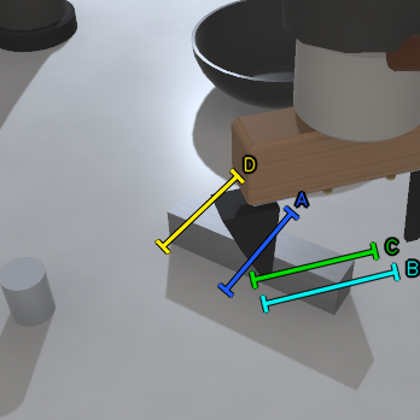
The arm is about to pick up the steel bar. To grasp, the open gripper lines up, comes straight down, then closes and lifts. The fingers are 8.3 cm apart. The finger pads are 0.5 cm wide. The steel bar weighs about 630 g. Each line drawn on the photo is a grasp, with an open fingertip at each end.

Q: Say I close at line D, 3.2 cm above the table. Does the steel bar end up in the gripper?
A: No.
